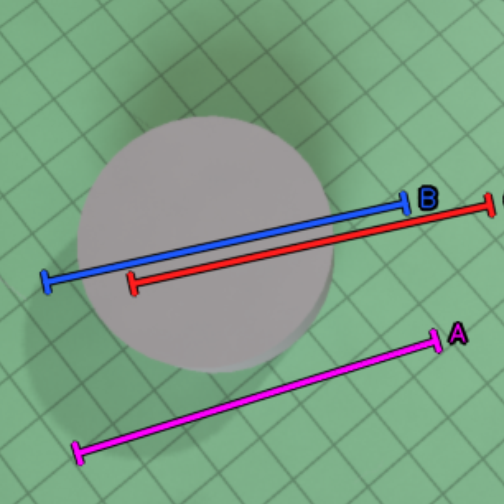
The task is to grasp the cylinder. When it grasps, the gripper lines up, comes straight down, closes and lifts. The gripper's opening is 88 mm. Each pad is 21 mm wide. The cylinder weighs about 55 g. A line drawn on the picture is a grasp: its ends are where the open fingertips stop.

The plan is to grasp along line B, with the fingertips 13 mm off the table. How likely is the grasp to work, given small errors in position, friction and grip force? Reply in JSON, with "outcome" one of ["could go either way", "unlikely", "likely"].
{"outcome": "likely"}
